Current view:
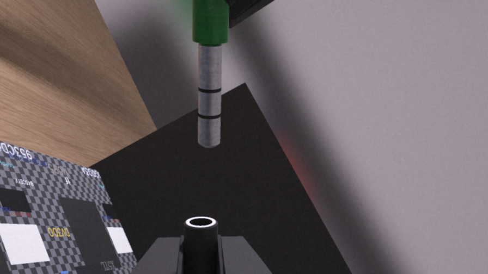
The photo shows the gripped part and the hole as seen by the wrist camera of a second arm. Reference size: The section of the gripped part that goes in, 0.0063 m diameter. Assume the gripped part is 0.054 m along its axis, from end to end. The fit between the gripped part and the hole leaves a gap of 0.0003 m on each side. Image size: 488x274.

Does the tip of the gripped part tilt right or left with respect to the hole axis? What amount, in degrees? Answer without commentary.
right, 0.1°
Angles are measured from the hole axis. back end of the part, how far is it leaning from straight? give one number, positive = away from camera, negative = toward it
-12.7°
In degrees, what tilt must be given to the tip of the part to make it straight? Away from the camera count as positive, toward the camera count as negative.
-12.7°
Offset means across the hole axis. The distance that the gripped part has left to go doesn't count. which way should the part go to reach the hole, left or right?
left
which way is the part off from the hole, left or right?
right
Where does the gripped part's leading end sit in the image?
[209, 144]
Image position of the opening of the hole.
[200, 222]
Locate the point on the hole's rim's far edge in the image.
[201, 218]
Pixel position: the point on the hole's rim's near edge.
[200, 226]
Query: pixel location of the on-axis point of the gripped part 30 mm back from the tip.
[210, 40]
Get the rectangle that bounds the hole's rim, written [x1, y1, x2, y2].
[189, 218, 212, 226]
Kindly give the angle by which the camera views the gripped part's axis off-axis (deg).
66.9°
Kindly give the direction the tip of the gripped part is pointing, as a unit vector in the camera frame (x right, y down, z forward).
[-0.04, 0.93, 0.37]
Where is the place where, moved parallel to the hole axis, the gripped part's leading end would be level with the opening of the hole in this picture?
[208, 222]
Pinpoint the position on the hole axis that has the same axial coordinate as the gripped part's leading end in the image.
[201, 144]
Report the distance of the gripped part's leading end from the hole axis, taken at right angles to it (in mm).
2 mm
